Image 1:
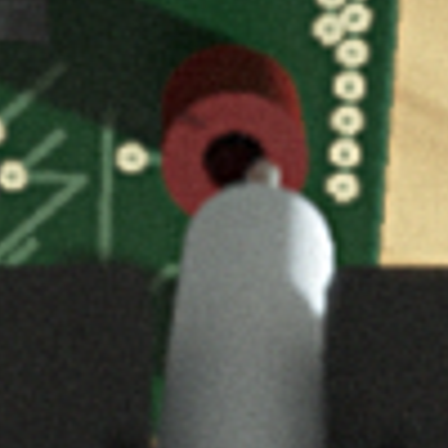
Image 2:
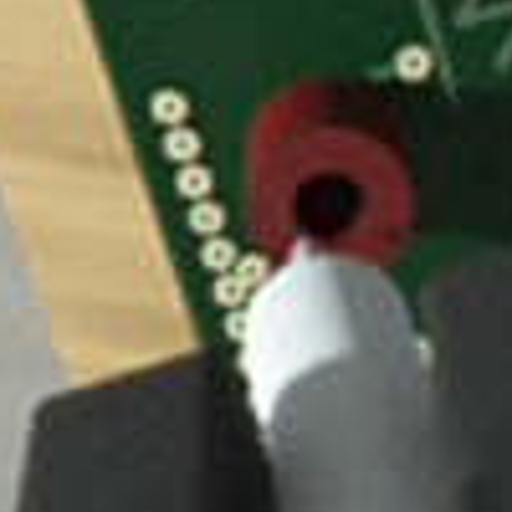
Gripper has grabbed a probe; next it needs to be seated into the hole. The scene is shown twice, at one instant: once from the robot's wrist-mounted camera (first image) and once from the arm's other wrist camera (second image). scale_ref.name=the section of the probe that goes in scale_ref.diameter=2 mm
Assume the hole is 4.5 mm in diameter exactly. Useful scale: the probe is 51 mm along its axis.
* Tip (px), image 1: (264, 161)
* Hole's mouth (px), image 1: (234, 161)
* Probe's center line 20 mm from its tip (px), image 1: (254, 286)
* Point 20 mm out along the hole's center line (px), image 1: (247, 284)
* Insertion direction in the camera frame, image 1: [0.00, -0.37, 0.93]
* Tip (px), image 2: (304, 241)
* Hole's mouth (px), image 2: (329, 206)
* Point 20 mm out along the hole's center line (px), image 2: (337, 338)
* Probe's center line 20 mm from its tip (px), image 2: (337, 368)
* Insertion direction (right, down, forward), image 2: [0.00, -0.34, 0.94]
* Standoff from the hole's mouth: 2 mm
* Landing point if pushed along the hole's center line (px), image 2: (303, 229)
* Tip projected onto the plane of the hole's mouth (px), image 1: (262, 149)

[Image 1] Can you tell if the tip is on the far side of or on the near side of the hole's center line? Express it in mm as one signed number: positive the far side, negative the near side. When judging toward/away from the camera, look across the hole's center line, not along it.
-1
